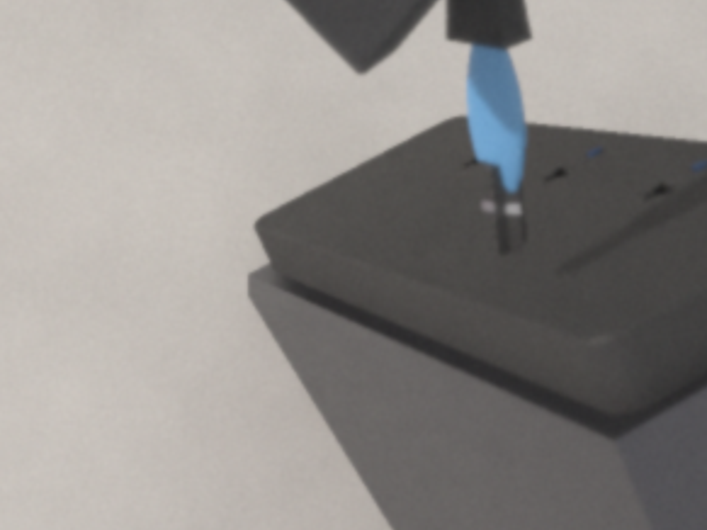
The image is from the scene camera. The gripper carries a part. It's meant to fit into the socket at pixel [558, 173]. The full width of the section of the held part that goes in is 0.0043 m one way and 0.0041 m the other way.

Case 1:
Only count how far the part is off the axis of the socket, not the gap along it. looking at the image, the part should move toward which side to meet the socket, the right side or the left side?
the right side

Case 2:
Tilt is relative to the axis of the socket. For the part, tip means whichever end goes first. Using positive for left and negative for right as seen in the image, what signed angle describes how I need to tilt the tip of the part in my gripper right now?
-16.4°

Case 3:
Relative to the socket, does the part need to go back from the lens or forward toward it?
Back from the lens, 42.6 mm.

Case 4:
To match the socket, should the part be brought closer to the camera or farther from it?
Farther

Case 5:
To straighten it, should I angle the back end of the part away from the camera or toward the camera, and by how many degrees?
Away from the camera, 7.9 degrees

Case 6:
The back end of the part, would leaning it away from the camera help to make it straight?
Yes
